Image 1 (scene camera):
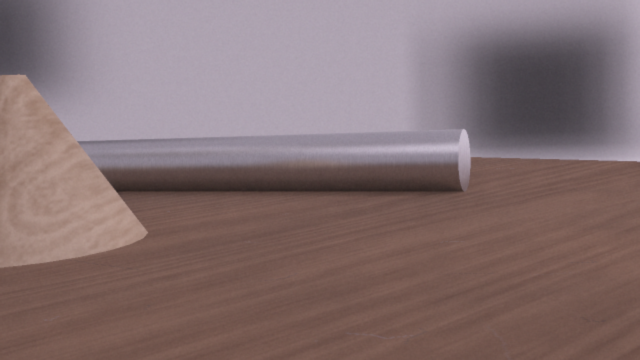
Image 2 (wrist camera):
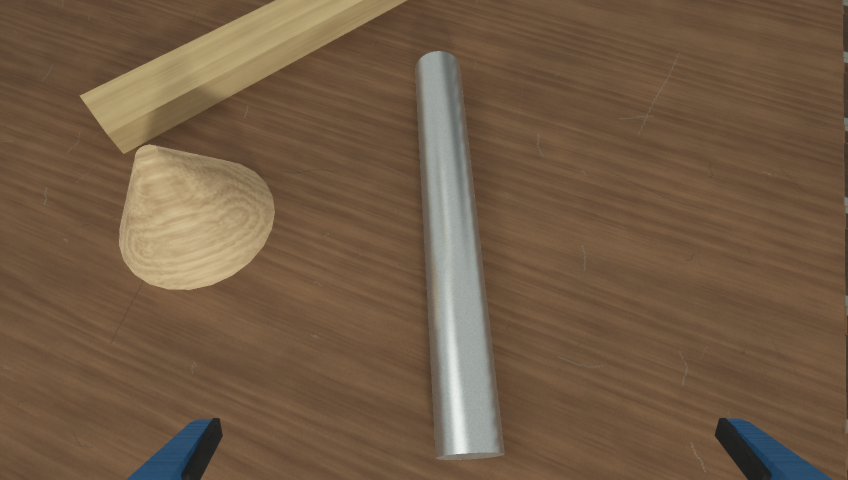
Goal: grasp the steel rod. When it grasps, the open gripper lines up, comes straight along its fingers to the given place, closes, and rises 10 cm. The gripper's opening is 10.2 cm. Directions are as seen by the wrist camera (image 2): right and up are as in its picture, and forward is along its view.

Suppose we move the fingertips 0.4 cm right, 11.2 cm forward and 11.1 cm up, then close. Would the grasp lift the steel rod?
No.

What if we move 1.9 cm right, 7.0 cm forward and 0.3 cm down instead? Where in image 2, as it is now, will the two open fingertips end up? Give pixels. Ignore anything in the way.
(358, 358) and (651, 358)

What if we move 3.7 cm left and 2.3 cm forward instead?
(111, 391) and (514, 391)
